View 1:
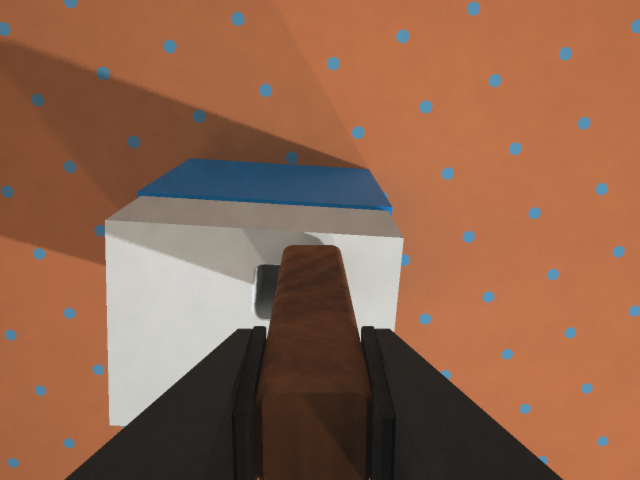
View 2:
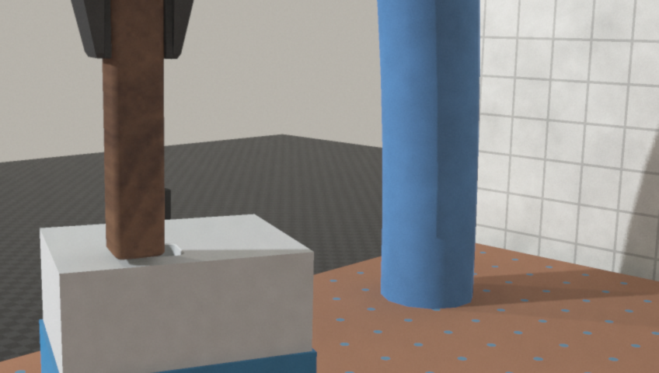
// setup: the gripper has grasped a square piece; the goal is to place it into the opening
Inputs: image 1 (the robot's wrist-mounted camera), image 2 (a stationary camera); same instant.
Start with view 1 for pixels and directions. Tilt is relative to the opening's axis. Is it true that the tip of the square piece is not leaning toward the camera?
Yes

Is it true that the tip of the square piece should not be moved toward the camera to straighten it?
No

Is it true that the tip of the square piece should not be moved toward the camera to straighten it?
No

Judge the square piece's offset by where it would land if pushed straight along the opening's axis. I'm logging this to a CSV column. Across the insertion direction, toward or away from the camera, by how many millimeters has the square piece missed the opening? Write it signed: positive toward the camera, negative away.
7

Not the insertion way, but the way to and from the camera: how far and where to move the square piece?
7 mm farther from the camera

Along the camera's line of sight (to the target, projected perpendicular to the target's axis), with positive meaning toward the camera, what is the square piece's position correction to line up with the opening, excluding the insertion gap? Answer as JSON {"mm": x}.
{"mm": -7}

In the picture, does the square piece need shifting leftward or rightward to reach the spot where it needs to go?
It needs shifting leftward.

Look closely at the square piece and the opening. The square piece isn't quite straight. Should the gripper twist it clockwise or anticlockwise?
clockwise
